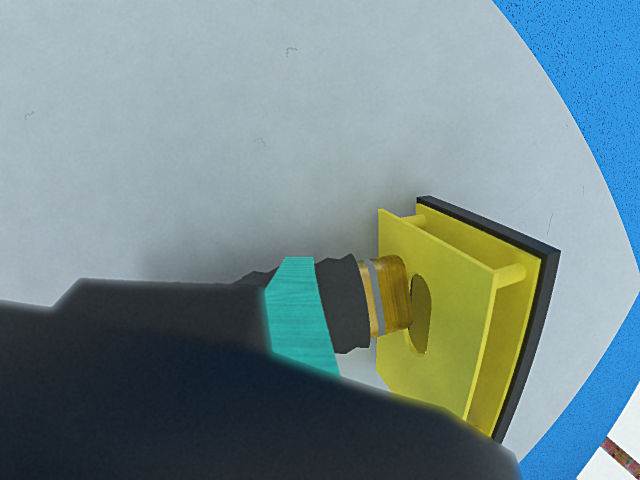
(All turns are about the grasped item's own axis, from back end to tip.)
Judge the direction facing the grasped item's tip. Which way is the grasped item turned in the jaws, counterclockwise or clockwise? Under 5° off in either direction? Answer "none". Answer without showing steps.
clockwise
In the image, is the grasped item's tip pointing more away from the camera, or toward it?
away
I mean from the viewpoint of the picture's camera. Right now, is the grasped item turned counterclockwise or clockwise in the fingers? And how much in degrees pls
counterclockwise, 30°
